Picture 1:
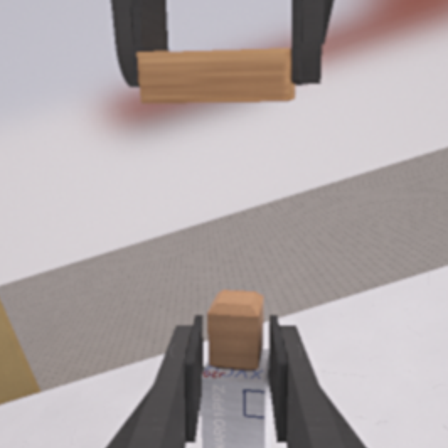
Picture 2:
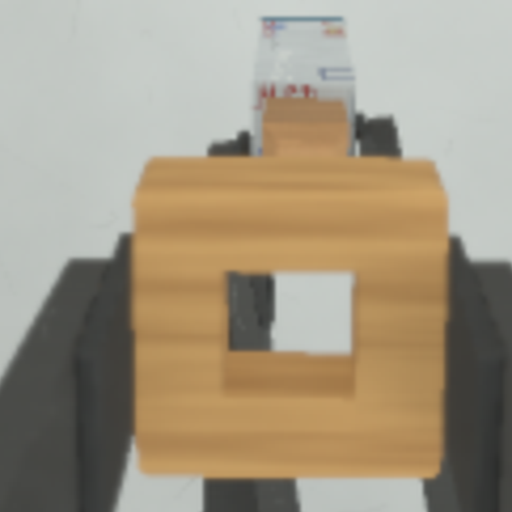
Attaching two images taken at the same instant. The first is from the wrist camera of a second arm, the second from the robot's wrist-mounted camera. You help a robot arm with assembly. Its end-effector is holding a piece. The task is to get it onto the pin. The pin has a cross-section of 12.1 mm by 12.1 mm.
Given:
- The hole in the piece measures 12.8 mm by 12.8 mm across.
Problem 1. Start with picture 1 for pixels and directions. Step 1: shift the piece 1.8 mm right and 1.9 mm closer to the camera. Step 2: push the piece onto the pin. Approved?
Yes. It's already straight, so go ahead.
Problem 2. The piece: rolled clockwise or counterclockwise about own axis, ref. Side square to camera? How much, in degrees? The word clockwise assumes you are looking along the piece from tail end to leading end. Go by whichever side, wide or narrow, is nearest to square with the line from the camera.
11° clockwise
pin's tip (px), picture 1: (236, 297)
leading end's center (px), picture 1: (225, 101)
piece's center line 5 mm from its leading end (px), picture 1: (225, 77)
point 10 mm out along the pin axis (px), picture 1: (235, 258)
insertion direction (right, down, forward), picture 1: [0.01, 0.96, 0.27]
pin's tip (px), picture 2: (305, 168)
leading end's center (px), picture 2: (289, 293)
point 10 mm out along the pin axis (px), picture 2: (305, 192)
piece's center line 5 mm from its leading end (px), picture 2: (289, 315)
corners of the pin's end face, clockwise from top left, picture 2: (276, 140), (334, 140), (333, 196), (276, 196)
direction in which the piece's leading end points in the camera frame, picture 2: [0.01, -0.18, 0.98]
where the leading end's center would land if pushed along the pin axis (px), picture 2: (290, 158)
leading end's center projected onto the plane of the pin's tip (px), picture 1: (229, 294)
